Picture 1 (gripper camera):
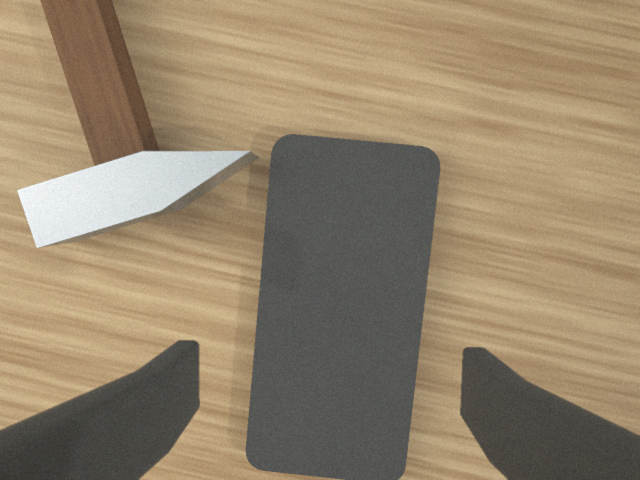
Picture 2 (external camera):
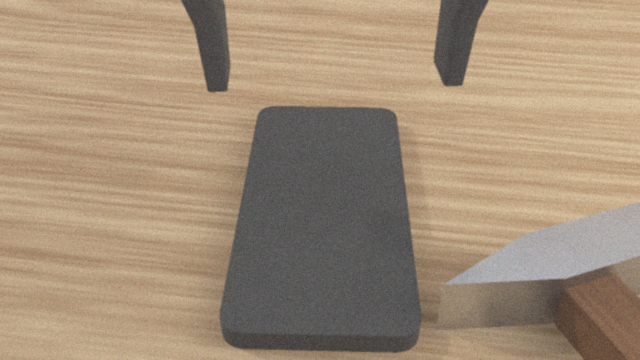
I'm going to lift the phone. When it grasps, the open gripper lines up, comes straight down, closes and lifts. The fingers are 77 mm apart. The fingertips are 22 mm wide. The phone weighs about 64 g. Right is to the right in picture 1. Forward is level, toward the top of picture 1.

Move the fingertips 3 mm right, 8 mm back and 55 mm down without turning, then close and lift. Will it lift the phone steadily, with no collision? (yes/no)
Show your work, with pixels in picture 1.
Open fingertips: (246, 345) and (431, 350)
Their height above the table: 6 mm
Way in: clear.
The fingers overlap it by 3 mm from their tips.
Width at the pads: 68 mm
Once gripped, the pads press on it head-on.
Weight: about 64 g
Center of mass: (339, 311), 15 mm horizontally from the middle of where it's gripped
The pads can hold that.
Answer: yes
